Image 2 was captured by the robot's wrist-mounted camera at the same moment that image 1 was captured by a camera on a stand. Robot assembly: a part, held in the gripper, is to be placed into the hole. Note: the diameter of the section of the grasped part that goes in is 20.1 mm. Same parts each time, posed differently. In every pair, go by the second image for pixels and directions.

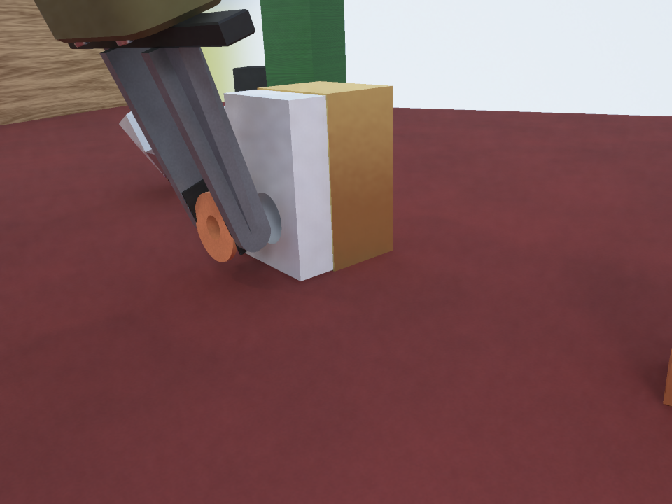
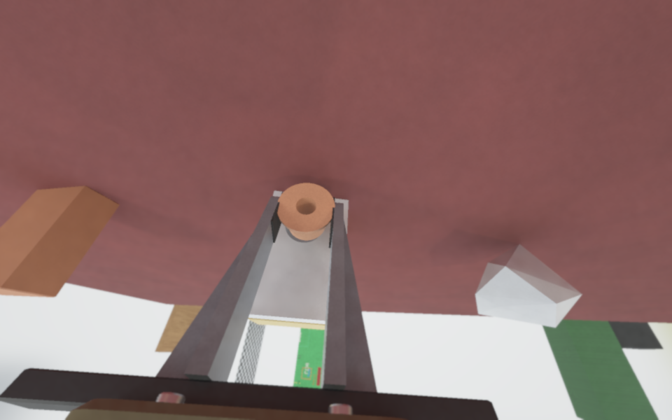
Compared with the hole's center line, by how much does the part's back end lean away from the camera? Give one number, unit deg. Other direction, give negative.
0
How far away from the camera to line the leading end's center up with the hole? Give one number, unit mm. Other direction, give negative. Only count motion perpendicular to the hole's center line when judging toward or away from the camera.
1.7
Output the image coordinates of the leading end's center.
(307, 223)
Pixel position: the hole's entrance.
(304, 225)
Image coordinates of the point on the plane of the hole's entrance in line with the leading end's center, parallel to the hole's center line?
(307, 227)
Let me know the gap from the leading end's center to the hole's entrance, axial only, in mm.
5.8

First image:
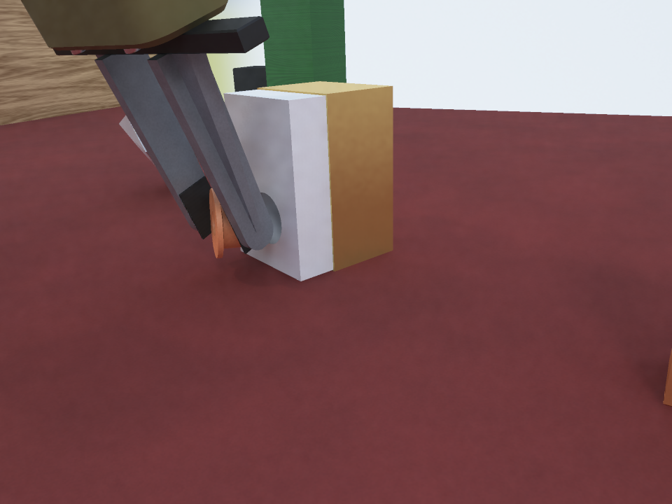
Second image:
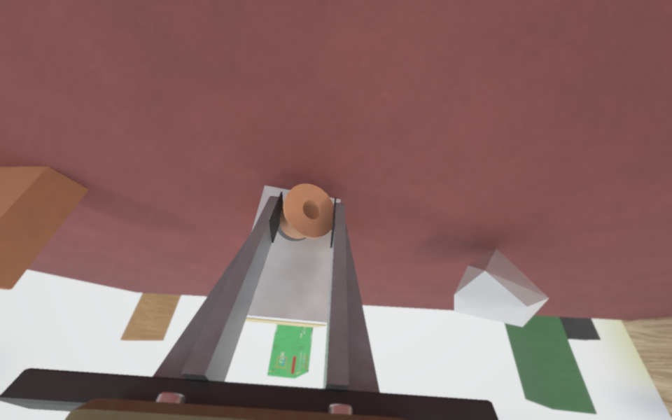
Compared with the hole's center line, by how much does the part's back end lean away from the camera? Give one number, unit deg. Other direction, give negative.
-4
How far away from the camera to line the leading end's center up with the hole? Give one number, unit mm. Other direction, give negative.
0.1
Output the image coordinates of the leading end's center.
(296, 220)
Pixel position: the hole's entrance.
(295, 223)
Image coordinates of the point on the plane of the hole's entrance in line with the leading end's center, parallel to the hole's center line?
(295, 223)
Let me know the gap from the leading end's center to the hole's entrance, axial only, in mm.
3.9

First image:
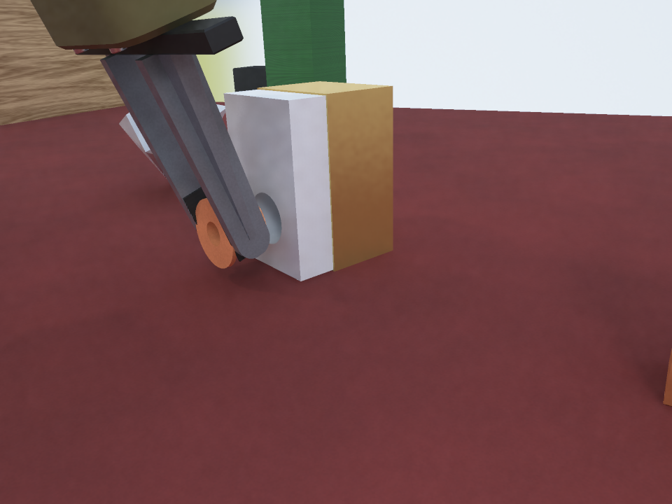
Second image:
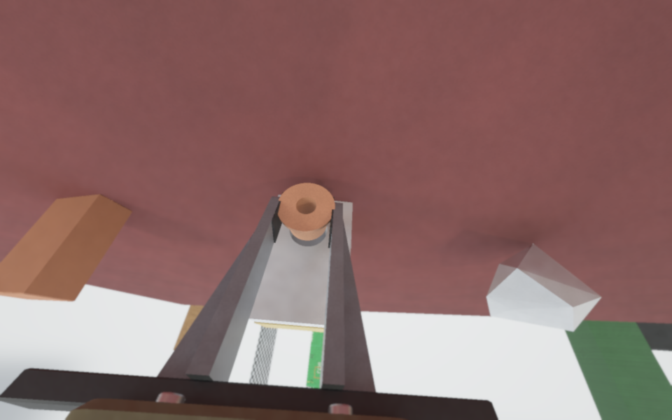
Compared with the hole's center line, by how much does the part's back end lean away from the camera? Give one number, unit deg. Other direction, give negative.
1
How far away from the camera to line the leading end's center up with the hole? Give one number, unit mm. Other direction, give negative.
0.0
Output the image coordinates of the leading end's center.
(308, 223)
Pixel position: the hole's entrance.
(308, 228)
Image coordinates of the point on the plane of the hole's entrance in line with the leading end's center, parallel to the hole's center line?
(308, 228)
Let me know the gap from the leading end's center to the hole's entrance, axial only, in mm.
6.7

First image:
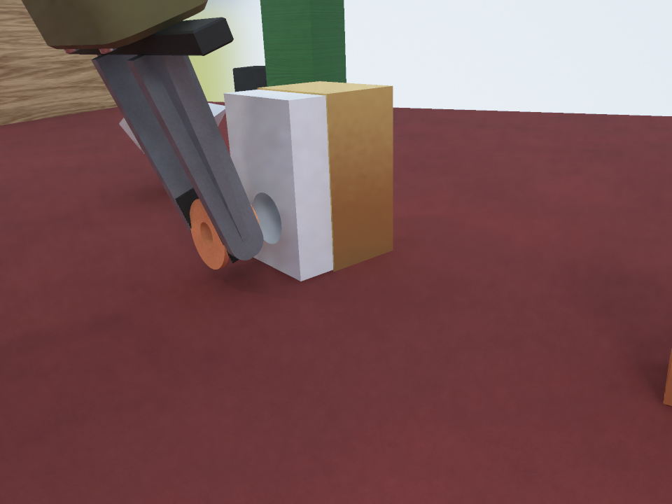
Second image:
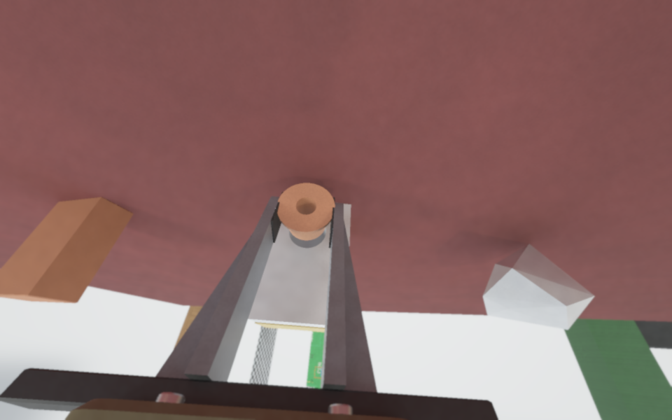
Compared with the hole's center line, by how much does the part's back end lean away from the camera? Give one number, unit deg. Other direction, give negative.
0
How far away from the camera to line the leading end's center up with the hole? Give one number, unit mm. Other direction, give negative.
0.0
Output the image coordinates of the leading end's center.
(307, 223)
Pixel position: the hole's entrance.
(307, 230)
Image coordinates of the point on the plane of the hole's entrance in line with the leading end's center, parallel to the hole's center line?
(307, 230)
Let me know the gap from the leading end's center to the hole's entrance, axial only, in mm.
9.3

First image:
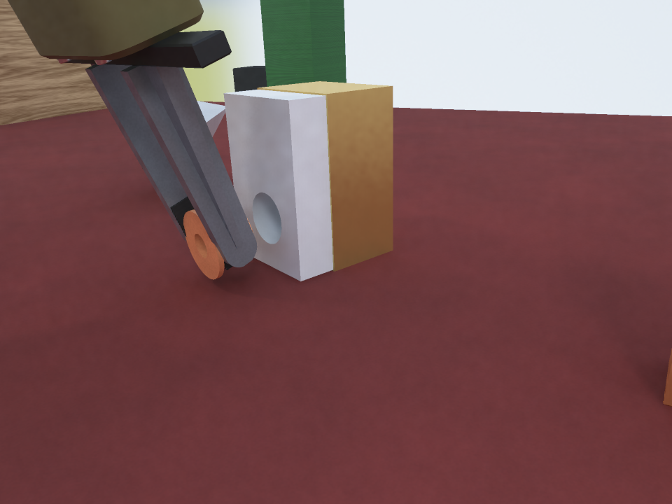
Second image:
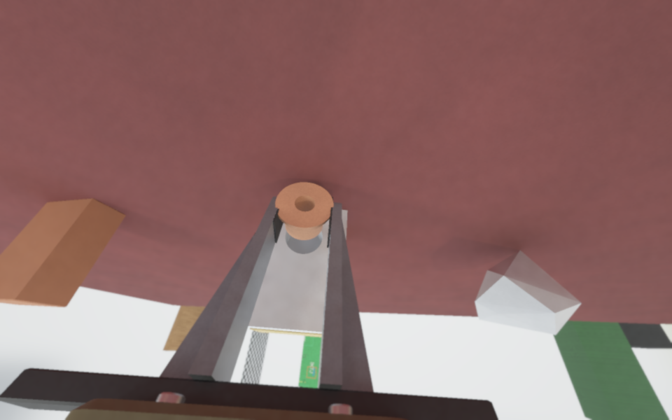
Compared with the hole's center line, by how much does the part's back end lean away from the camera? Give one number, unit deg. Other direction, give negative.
6
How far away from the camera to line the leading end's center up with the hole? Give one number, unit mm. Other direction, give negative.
-2.0
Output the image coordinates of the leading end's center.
(304, 223)
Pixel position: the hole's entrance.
(304, 236)
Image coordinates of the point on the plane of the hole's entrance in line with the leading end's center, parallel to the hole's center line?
(304, 233)
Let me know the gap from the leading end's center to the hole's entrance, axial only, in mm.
12.1
